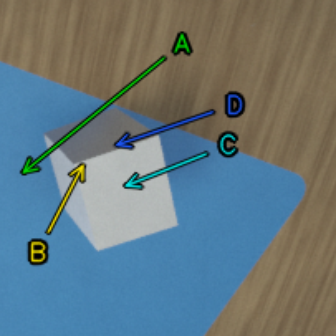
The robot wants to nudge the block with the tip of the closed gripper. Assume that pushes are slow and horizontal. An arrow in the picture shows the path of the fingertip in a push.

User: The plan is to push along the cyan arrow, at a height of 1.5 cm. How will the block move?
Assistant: It slides, and turns clockwise by about 30° (seen from above).
